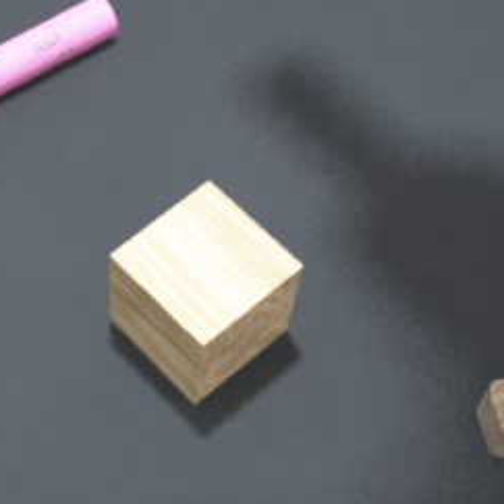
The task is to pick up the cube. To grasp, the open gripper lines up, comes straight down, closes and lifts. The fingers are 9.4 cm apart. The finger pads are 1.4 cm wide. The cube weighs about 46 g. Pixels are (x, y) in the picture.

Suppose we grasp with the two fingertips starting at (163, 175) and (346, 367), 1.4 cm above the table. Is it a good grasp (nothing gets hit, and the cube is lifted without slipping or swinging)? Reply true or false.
true
